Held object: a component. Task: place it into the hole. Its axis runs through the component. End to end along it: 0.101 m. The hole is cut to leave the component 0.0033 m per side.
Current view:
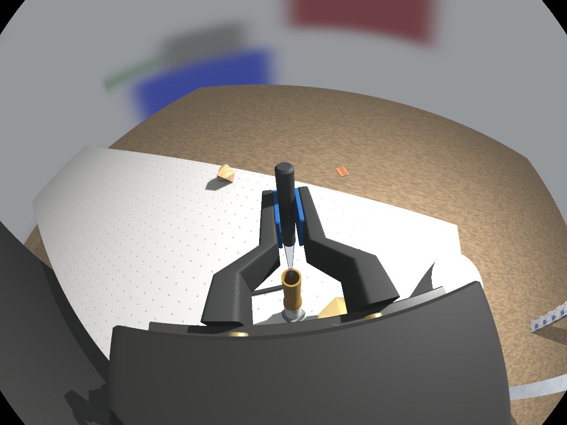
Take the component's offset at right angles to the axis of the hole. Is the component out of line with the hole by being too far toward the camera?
Yes
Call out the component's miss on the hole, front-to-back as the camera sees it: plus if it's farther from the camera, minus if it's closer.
-2.6 mm
